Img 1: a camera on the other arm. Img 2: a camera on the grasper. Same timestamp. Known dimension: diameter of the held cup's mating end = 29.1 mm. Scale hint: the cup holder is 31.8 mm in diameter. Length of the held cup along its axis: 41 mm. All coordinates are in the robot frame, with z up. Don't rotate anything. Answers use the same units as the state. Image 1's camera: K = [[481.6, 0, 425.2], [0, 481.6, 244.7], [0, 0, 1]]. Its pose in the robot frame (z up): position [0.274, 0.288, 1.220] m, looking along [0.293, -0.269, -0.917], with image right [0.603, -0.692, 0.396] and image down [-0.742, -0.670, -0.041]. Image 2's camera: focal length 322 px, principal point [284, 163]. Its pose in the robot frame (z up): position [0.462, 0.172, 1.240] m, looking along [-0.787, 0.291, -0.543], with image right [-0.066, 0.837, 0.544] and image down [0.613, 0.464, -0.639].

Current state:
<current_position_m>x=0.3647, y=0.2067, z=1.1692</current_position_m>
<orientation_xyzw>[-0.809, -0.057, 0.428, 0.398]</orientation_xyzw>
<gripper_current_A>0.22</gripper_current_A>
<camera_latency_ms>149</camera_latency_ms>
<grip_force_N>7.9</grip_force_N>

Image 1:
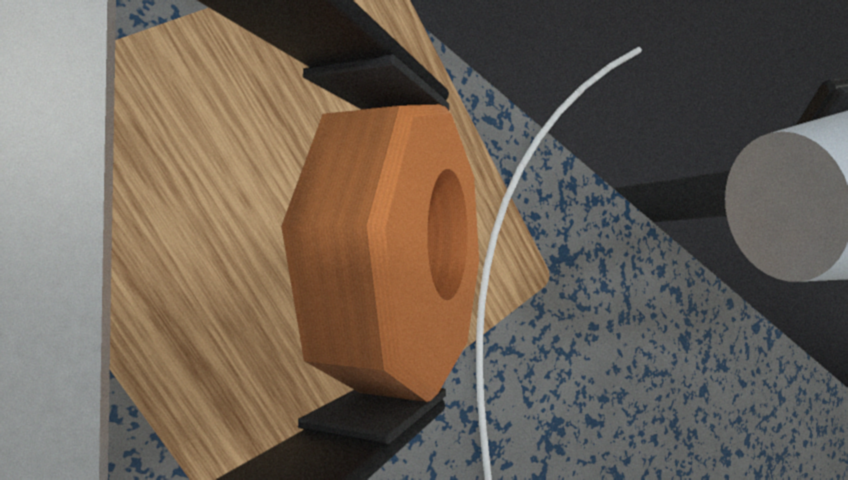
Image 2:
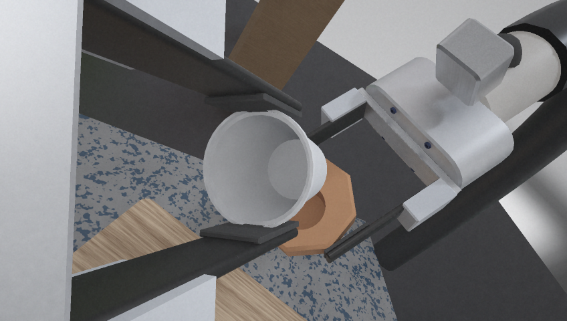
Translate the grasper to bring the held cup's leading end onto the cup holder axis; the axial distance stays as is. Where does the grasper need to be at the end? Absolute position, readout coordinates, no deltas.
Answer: x=0.3606, y=0.2031, z=1.1690
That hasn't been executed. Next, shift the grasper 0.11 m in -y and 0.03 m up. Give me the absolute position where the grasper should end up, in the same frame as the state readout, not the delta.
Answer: x=0.3647, y=0.0967, z=1.1992
